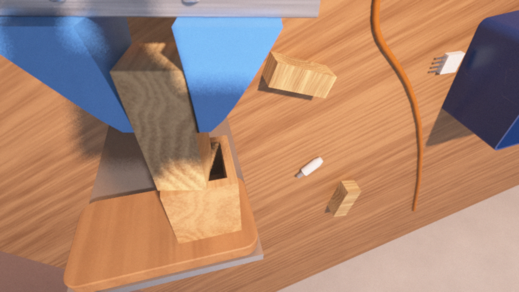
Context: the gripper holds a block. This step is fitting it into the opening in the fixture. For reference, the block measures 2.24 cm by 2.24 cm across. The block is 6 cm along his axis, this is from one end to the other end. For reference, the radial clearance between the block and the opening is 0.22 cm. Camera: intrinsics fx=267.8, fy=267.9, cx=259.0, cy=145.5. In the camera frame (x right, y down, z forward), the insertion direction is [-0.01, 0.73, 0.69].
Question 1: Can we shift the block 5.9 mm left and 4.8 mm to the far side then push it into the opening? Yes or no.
No. That move goes the wrong way. Turn the block 12.9° counterclockwise, as seen from its rear end. Shift the block 5.9 mm right and 4.8 mm to the far side. Then push it straight in.
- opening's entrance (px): (197, 162)
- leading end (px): (186, 172)
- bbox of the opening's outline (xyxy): [169, 141, 227, 188]
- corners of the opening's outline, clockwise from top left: (169, 149), (219, 141), (227, 177), (170, 188)
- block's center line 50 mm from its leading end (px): (162, 81)
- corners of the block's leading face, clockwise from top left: (169, 156), (212, 155), (207, 190), (158, 190)
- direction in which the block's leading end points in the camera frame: [-0.01, 0.73, 0.69]
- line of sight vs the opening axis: 44.5°
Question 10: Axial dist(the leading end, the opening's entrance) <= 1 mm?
yes
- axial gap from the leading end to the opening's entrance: 0.2 mm
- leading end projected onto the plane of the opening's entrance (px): (186, 172)
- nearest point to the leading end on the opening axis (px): (197, 162)
